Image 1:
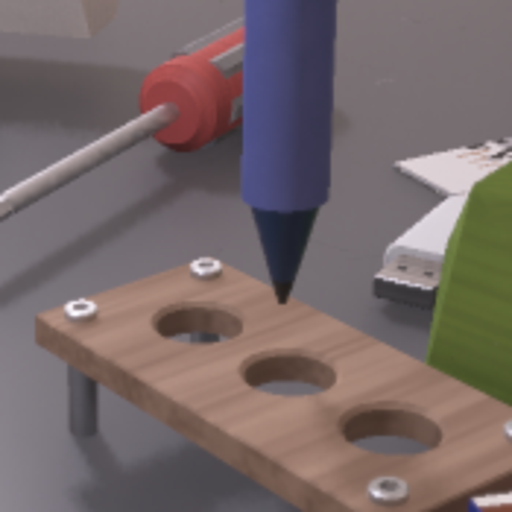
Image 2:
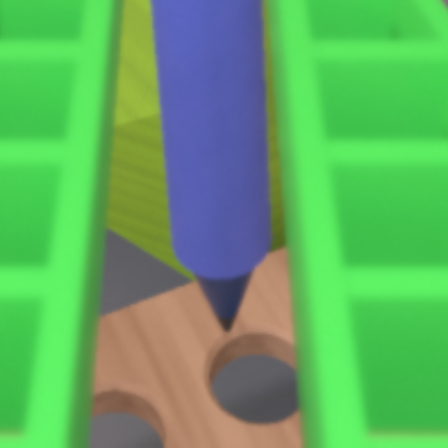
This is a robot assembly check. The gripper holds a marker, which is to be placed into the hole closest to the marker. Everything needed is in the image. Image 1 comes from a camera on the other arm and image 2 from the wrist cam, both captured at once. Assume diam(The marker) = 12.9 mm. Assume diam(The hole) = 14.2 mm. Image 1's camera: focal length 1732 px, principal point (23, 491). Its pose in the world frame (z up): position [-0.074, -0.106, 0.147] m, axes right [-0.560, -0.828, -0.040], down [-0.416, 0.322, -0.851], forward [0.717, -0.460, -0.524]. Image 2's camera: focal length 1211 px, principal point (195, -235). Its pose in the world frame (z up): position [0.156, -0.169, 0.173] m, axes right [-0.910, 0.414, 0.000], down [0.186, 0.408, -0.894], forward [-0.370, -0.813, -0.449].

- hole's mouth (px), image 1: (290, 371)
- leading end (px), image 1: (282, 303)
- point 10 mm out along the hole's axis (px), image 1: (293, 312)
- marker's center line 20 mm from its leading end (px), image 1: (285, 176)
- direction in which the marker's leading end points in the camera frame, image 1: [0.05, 0.88, 0.48]
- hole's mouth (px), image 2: (260, 372)
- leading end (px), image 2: (227, 327)
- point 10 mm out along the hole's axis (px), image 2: (262, 323)
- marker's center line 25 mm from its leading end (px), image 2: (218, 191)
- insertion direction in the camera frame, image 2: [0.00, 0.89, 0.45]
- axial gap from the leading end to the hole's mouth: 9 mm
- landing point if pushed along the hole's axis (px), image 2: (226, 374)
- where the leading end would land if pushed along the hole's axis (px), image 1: (280, 357)
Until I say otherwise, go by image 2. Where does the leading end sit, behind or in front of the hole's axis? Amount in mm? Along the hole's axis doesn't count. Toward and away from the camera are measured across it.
0 mm
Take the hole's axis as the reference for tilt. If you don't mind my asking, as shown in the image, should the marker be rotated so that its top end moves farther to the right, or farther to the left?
Its top end should move 3° farther to the right.
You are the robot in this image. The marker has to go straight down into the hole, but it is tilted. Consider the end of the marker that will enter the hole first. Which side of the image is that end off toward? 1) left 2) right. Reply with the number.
2
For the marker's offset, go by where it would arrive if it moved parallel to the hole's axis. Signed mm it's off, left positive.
5 mm
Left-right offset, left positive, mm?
5 mm
